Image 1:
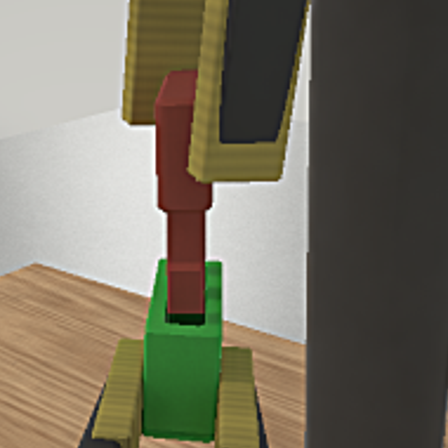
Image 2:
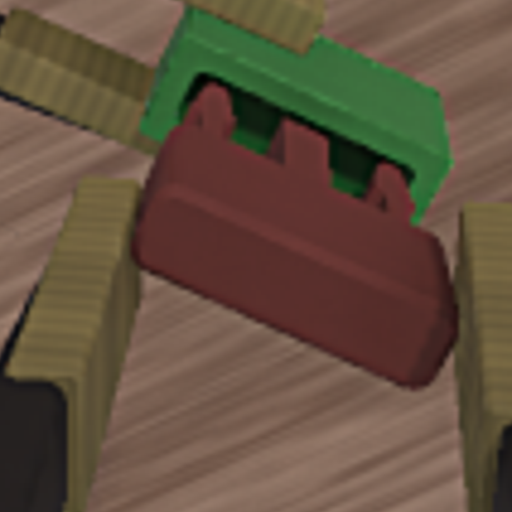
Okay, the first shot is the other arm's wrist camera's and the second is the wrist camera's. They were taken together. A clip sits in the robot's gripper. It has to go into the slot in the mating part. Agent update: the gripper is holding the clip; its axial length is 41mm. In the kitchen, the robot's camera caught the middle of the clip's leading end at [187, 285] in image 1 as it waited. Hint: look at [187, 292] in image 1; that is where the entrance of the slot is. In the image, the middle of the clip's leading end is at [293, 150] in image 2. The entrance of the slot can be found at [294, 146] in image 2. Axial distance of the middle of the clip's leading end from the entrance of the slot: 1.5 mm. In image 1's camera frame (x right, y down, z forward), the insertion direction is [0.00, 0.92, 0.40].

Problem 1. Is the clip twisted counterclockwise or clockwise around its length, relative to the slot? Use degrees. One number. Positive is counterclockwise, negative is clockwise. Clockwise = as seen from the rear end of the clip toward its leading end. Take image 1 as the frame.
0
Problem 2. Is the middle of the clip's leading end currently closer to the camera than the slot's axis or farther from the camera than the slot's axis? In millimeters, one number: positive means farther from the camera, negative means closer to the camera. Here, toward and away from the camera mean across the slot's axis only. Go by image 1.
0
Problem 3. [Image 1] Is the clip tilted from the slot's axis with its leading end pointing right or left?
right
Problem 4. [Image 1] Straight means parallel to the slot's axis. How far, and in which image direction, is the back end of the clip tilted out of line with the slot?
3° to the left
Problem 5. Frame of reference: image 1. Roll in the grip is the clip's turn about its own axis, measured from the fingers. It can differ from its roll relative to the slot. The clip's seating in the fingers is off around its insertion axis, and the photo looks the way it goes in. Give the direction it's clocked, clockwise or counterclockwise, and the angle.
clockwise, 23°
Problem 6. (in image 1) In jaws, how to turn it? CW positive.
-23°
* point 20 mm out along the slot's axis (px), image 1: [192, 198]
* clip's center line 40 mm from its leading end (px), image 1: [187, 85]
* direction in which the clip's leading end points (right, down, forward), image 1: [0.06, 0.92, 0.39]
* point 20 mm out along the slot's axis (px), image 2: [291, 215]
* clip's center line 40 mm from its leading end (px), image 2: [295, 290]
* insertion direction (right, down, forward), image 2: [0.11, -0.33, 0.94]
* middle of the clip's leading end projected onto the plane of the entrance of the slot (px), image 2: [293, 145]
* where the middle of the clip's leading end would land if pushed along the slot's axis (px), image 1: [187, 292]
